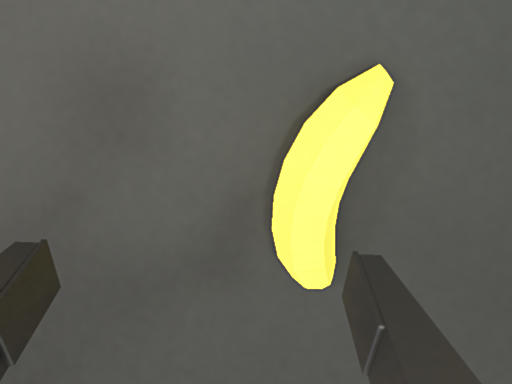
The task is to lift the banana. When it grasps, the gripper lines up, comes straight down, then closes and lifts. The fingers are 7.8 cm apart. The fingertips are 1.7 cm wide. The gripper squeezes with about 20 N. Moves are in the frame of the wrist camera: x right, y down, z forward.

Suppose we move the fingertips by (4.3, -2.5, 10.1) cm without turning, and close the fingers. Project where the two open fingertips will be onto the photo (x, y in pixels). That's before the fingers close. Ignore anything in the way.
(237, 180) and (381, 186)

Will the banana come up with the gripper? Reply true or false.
true
